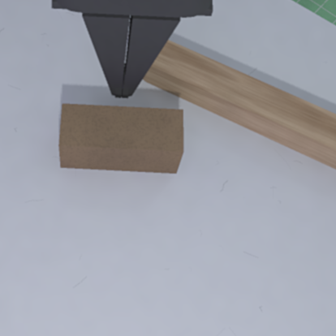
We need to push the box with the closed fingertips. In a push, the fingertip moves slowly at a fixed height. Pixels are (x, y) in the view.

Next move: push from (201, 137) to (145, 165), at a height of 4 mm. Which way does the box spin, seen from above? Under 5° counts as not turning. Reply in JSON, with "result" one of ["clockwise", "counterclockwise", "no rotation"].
{"result": "clockwise"}
